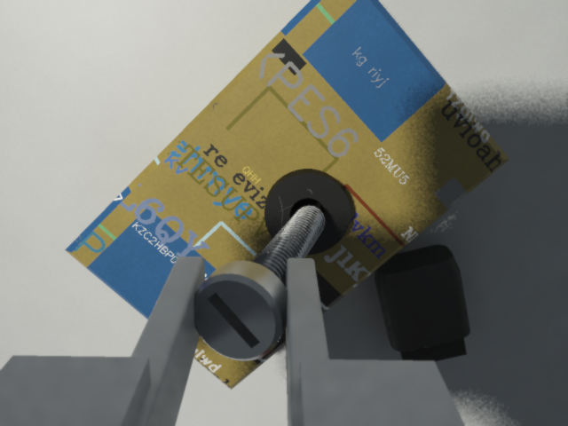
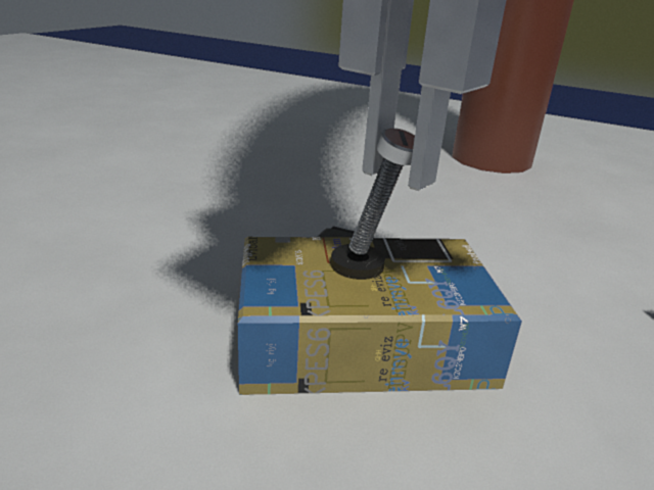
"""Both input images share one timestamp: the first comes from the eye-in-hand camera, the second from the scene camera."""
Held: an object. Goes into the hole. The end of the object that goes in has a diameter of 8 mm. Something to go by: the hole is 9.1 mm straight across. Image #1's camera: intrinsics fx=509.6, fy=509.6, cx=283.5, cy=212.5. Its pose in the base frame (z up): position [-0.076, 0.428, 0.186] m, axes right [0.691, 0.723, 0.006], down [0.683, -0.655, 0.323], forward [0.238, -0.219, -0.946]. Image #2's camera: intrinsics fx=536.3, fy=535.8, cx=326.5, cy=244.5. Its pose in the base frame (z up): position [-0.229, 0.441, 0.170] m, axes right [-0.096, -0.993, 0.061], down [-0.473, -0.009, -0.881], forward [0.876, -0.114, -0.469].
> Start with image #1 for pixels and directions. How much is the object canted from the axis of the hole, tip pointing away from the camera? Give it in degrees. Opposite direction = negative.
4

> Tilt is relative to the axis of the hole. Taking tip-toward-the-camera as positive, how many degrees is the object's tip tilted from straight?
-4 degrees

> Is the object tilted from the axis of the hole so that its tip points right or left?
Right

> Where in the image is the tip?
[310, 220]

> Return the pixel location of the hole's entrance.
[307, 215]

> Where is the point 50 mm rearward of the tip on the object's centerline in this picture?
[238, 314]

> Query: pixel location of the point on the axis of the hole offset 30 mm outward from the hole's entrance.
[315, 264]

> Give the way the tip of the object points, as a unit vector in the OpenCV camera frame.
[0.28, -0.29, 0.92]

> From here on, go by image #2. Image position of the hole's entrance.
[358, 256]

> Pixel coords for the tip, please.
[358, 248]

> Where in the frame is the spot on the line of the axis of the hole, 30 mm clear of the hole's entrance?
[365, 188]

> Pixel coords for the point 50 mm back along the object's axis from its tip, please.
[401, 142]

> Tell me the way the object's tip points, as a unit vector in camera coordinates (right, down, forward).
[-0.27, 0.74, 0.62]

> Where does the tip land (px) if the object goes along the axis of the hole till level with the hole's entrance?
[357, 255]

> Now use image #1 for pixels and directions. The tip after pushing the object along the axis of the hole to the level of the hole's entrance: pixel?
[309, 215]

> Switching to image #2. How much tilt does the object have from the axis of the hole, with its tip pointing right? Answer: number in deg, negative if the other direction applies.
-13
